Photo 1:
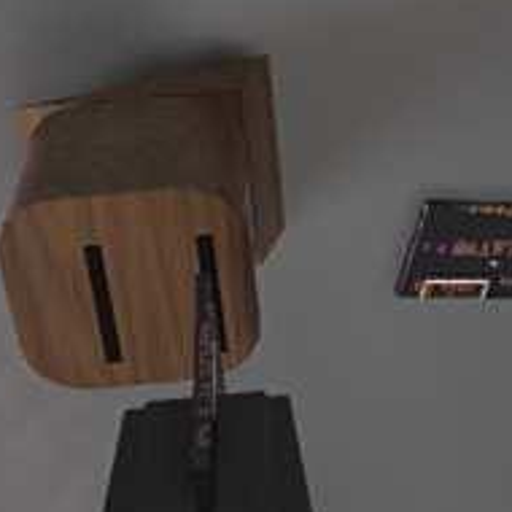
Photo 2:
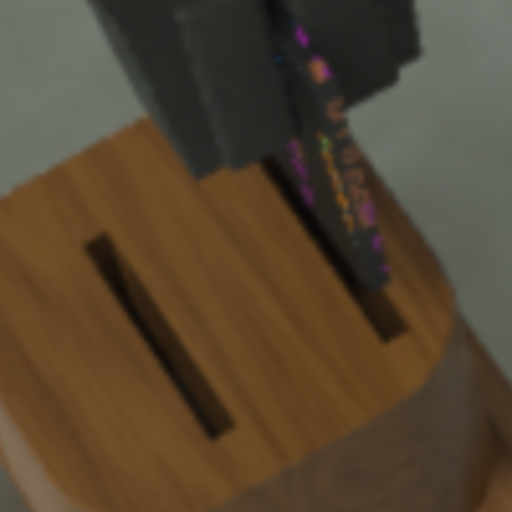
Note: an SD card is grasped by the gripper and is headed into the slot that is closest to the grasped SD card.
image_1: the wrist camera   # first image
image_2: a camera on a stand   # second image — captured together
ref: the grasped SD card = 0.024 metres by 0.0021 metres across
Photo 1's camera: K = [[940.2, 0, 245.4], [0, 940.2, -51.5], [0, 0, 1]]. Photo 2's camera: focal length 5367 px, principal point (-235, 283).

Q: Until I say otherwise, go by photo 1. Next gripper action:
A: It's lined up and straight, so push it straight in.
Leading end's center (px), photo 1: (211, 333)
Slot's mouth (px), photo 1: (212, 295)
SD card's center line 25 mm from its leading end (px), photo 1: (211, 484)
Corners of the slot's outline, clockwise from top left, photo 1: (194, 235), (212, 233), (228, 352), (211, 353)
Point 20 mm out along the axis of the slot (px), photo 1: (212, 400)
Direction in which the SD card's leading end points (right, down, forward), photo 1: [-0.03, -0.40, 0.92]
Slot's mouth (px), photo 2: (329, 239)
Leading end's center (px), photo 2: (314, 193)
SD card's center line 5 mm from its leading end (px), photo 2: (305, 162)
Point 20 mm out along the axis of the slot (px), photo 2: (292, 114)
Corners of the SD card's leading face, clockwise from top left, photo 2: (239, 106), (259, 95), (392, 283), (371, 295)
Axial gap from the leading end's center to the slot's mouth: 7.6 mm
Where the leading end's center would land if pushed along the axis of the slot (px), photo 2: (328, 240)
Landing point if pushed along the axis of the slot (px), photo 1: (211, 296)
